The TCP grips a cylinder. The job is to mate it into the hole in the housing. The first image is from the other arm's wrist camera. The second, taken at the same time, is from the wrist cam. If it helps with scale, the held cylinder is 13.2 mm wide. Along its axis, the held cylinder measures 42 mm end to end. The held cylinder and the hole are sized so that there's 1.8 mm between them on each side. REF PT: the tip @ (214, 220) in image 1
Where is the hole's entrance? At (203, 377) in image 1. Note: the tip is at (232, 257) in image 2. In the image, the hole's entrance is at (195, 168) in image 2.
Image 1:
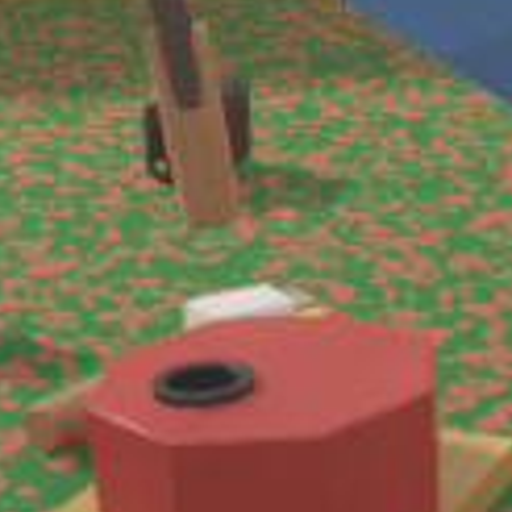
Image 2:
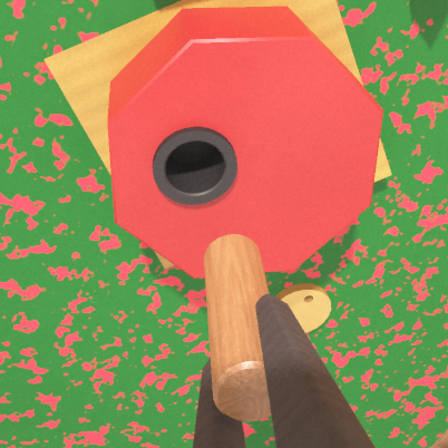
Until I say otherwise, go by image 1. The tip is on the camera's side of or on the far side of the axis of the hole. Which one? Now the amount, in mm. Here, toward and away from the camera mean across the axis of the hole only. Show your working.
Image 1: tip at (214, 220), hole at (203, 377)
Image 2: tip at (232, 257), hole at (195, 168)
Let g be the gap along the axis, d the offset away from image 1's camera, and s the offset to the right in image 1
s ≈ 6.1 mm
In image 1 it looks 33.7 mm out along the axis: 0.93 g + 0.36 d = 33.7
In image 2 it looks 21.7 mm out along the axis: 0.51 g - 0.62 d + 0.6 s = 21.7
Solving: g = 36.0 mm, d = 0.5 mm
Answer: 0.5 mm to the far side

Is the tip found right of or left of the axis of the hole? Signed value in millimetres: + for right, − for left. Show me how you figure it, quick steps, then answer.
Tip at (214, 220), hole at (203, 377)
Gap along the axis ≈ 36.0 mm
Pushed straight in, it lands at (229, 374)
Its miss has a component of 27.0 px right
Scale that way ≈ 4.43 px/mm
Offset = 27.0 / 4.43 = 6.1 mm
Answer: 6.1

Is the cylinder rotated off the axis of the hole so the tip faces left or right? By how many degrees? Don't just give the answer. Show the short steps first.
Tip at (214, 220)
20 mm back along its center line: (195, 131)
If it were straight, that would be at (205, 130)
The difference has a component of 9.7 px left
At about 4.68 px/mm, that's 9.7 / 4.68 = 2.1 mm
Its rear end leans asin(2.1 / 20) = 6° that way, so its tip points right
Answer: 6° right
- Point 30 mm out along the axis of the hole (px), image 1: (189, 250)
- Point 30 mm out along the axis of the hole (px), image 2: (207, 232)
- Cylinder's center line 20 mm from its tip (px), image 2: (239, 311)
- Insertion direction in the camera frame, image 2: [-0.15, -0.42, 0.89]
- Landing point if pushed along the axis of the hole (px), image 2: (213, 177)
